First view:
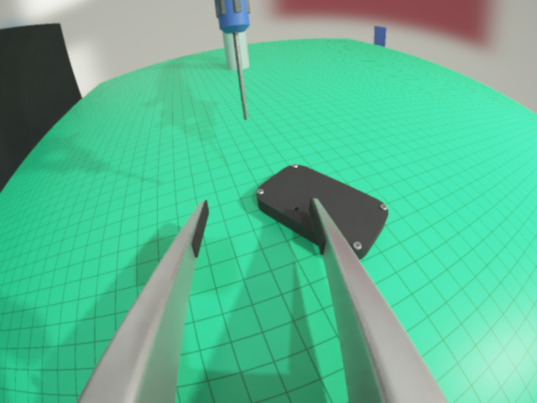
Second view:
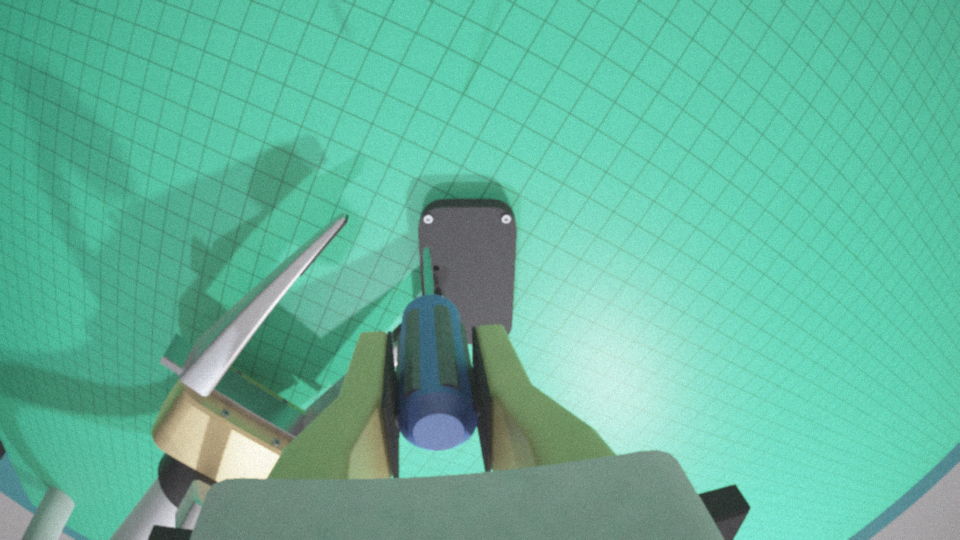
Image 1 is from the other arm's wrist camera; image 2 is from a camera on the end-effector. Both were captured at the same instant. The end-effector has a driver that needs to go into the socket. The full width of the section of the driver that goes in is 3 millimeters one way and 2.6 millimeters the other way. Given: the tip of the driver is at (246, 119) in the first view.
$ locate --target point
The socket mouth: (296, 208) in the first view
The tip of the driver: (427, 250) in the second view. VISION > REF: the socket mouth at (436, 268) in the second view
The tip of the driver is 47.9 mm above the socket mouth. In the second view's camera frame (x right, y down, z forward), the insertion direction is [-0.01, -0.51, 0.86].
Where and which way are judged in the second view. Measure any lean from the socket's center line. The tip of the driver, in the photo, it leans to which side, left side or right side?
left

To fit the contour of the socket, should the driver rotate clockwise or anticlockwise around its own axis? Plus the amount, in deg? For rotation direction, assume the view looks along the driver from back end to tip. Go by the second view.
Unclear from this view: somewhere between 21° clockwise and 24° anticlockwise. A closer look or another angle would help.

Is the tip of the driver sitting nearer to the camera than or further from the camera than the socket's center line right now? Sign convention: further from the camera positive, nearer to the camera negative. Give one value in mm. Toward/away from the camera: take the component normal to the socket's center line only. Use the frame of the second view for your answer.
-35.9

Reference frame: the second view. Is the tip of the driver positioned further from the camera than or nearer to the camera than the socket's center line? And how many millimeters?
nearer, 35.9 mm

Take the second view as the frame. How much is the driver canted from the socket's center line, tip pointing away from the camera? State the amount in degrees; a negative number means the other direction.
+8

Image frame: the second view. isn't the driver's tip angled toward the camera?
no

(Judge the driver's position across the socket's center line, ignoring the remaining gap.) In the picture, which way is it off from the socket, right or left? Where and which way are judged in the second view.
left

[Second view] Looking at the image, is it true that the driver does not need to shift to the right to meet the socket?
No
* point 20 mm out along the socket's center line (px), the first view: (296, 182)
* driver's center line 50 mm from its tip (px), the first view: (235, 32)
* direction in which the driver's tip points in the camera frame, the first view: [0.09, 0.83, 0.54]
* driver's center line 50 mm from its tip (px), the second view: (430, 314)
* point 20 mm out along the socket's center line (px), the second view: (433, 290)
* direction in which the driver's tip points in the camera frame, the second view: [-0.12, -0.40, 0.91]
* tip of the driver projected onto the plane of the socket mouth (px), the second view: (436, 201)
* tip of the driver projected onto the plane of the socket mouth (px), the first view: (255, 184)

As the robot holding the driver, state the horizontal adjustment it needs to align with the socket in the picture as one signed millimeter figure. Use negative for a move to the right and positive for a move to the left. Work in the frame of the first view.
-25.0 mm
